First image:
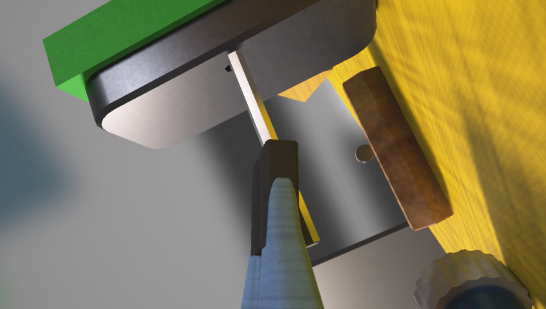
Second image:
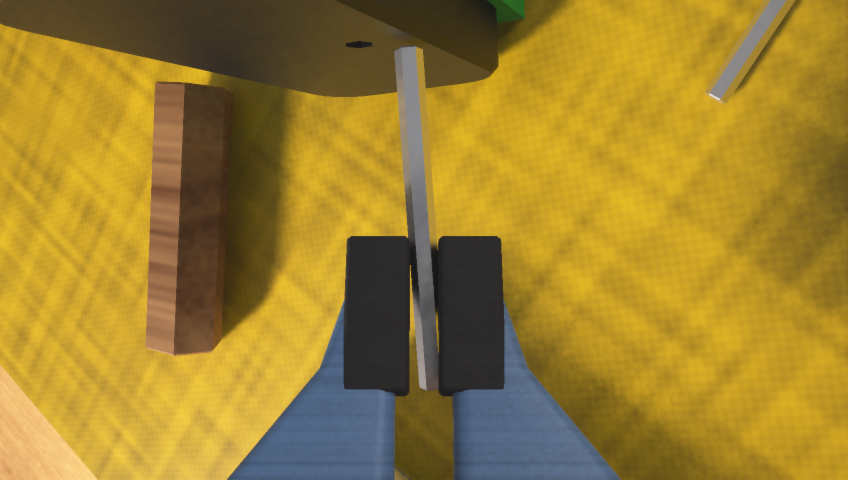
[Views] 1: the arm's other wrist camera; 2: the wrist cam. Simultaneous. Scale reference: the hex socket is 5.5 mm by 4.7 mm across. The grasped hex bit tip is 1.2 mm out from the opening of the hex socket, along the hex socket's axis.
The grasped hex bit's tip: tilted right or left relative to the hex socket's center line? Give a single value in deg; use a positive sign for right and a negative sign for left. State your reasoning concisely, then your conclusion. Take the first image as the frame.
Tip at x=234, y=55
50 mm back along its center line: x=295, y=205
If it were straight, that would be at x=298, y=205
The difference has a component of 3.0 px left
At about 3.69 px/mm, that's 3.0 / 3.69 = 0.8 mm
Its rear end leans asin(0.8 / 50) = 1° that way, so its tip points right
So: 1

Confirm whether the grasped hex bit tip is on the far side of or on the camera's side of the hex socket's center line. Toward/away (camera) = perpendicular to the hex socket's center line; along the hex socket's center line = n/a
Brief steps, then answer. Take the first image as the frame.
The first image: tip at x=234, y=55, hex socket at x=232, y=67
The second image: tip at x=408, y=48, hex socket at x=359, y=44
Let g be the gap along the axis, d the offset away from the first image's camera, and s the offset to the right in the first image
s ≈ 2.0 mm
In the first image it looks -3.1 mm out along the axis: 0.88 g + 0.48 d = -3.1
In the second image it looks 8.7 mm across the axis (right is positive): -0.93 d + 0.37 s = 8.7
Solving: g = 1.1 mm, d = -8.6 mm
So: camera's side

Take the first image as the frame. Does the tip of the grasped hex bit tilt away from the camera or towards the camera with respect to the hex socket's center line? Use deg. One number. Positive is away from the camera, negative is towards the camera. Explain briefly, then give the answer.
If it were straight, the grasped hex bit would be seen about 60° from end-on
It's seen about 58° from end-on
Its rear end leans 60 - 58 = 2° towards the camera, so its tip points away from the camera
So: 2
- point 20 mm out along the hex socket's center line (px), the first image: x=254, y=119
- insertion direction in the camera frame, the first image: [-0.38, -0.88, 0.28]
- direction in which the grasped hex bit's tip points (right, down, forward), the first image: [-0.36, -0.88, 0.31]
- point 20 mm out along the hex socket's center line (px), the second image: x=364, y=156
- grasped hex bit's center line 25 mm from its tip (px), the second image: x=418, y=188
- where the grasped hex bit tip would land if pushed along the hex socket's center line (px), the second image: x=408, y=41
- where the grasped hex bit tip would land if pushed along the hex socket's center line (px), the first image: x=232, y=51

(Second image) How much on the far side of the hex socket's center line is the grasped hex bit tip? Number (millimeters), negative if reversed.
-1.0

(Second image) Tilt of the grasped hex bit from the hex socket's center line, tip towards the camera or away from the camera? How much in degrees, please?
2° away

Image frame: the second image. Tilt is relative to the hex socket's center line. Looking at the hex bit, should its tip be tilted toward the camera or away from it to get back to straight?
toward
